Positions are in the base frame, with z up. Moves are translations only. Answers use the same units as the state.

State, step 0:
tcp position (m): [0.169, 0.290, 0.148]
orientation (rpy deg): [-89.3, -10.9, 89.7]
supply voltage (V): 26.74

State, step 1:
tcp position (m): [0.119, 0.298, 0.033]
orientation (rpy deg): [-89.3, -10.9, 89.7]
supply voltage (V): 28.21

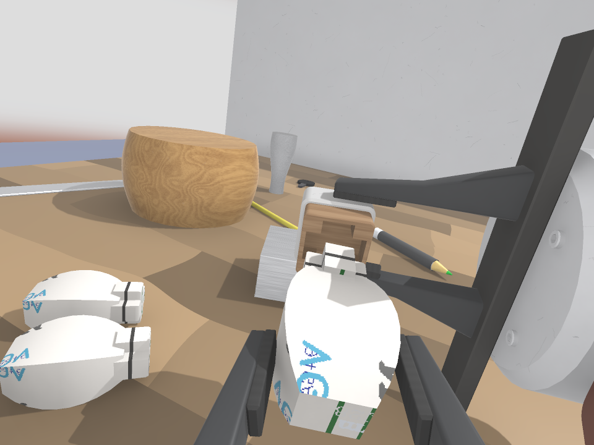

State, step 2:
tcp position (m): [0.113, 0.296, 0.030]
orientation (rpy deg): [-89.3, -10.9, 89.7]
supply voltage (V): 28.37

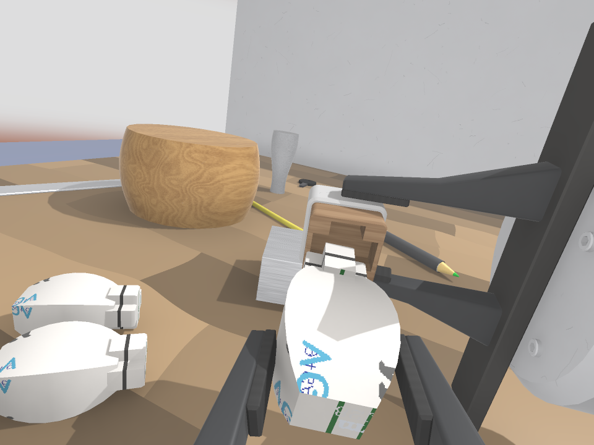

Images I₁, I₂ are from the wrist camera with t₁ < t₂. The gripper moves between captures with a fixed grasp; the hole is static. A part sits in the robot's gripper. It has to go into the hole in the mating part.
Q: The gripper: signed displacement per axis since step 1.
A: [-0.006, -0.002, -0.003]
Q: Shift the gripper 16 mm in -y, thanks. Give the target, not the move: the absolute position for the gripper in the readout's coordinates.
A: [0.113, 0.280, 0.030]
